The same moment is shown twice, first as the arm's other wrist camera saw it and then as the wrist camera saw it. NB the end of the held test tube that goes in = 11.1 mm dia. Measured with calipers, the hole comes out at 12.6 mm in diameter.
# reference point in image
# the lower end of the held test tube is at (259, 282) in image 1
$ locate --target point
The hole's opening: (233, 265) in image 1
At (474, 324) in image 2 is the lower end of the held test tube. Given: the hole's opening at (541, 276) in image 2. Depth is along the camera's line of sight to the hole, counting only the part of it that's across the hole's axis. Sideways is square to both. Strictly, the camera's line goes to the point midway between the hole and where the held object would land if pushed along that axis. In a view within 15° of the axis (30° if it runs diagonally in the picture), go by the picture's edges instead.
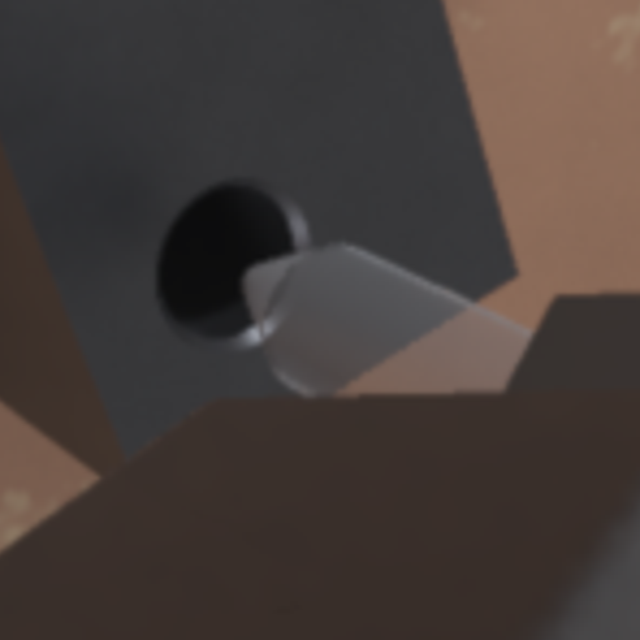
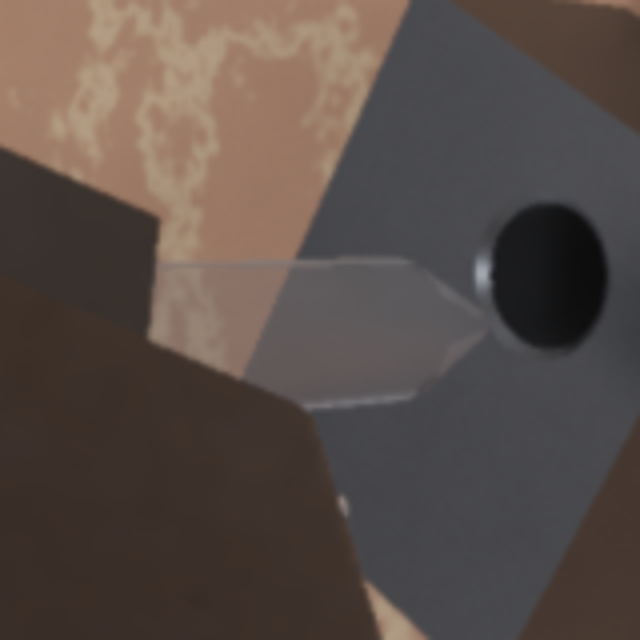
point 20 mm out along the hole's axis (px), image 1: (367, 337)
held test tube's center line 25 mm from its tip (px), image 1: (446, 382)
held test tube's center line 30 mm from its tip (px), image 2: (207, 340)
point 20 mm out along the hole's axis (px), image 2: (385, 281)
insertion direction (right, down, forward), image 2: [0.68, -0.01, 0.73]
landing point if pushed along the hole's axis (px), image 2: (546, 319)
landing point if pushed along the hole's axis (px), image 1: (197, 249)
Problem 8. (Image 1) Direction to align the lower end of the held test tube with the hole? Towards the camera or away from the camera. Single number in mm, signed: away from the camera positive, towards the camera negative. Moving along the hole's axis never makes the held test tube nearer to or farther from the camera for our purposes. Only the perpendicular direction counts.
3.7
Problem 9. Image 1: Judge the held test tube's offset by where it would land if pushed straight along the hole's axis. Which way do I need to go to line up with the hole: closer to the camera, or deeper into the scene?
Deeper into the scene.
